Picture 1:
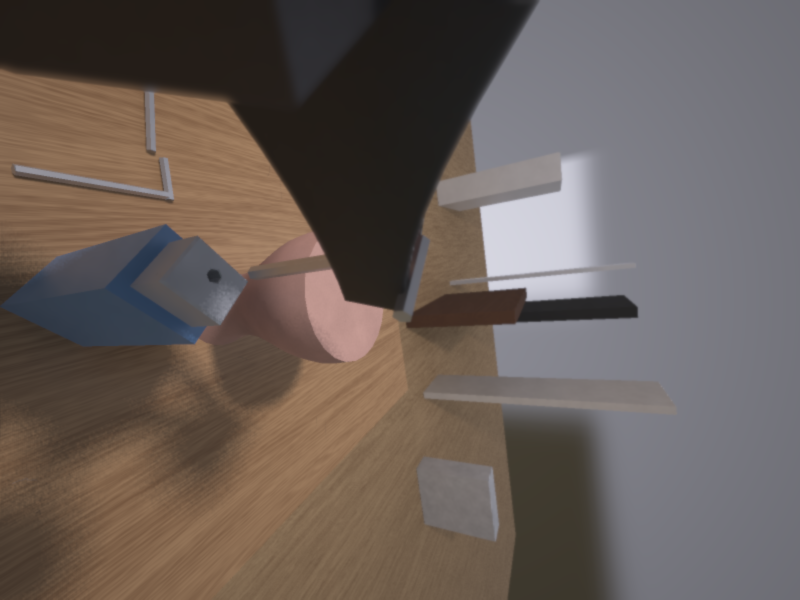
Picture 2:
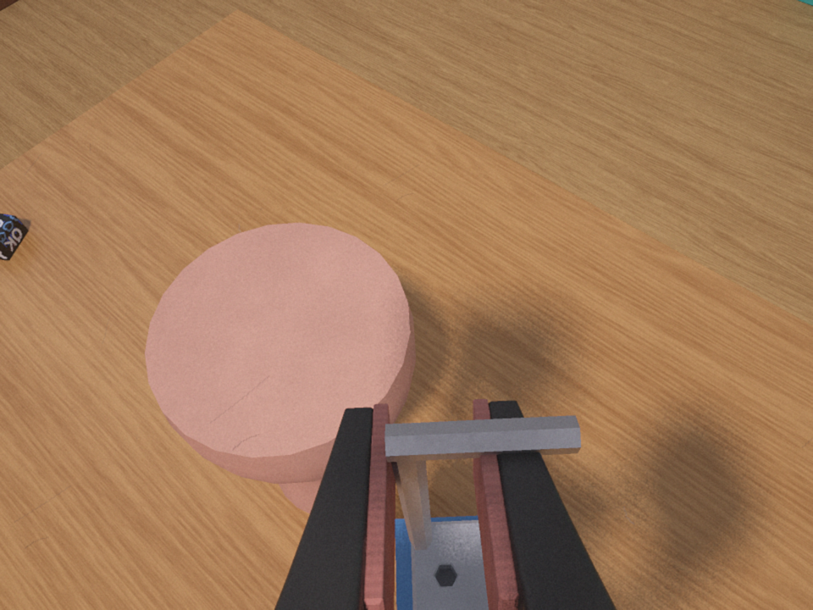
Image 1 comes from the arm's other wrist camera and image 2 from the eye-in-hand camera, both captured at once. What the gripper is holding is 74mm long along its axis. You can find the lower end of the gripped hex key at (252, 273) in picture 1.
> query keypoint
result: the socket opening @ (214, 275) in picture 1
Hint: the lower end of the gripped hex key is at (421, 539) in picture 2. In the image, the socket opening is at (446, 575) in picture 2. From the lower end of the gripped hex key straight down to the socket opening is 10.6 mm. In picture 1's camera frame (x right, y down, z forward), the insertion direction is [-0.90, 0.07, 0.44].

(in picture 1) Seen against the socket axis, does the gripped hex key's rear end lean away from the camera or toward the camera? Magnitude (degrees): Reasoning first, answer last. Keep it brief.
If it were straight, the gripped hex key would be seen about 40° from end-on
It's seen about 40° from end-on
Its rear end leans 40 - 40 = 0°
=> 0°

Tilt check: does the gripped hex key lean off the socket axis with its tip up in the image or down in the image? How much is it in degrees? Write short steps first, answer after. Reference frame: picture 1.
Tip at (252, 273)
50 mm back along its center line: (359, 257)
If it were straight, that would be at (359, 257)
The difference has a component of 0.0 px down in the image
At about 3.08 px/mm, that's 0.0 / 3.08 = 0.0 mm
Its rear end leans asin(0.0 / 50) = 0° that way
=> 0°

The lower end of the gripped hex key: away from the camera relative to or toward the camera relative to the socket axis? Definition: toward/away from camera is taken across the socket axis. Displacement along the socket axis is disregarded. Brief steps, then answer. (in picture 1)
Tip at (252, 273), socket at (214, 275)
Gap along the axis ≈ 10.6 mm
Pushed straight in, it lands at (234, 276)
Its miss has a component of 19.7 px away from the camera
Scale that way ≈ 2.27 px/mm
Offset = 19.7 / 2.27 = 8.7 mm
=> Away

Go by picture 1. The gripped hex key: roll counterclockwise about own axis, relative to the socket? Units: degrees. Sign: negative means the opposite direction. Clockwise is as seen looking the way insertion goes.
0

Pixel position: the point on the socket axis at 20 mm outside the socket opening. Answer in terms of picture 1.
(250, 270)

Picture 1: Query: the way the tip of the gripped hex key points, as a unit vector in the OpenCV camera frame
[-0.90, 0.07, 0.44]

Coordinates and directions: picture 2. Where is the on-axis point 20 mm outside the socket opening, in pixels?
(446, 561)

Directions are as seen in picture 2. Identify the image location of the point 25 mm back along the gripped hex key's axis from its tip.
(417, 515)

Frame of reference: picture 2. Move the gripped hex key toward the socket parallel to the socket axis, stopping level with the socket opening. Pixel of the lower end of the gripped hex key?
(422, 548)
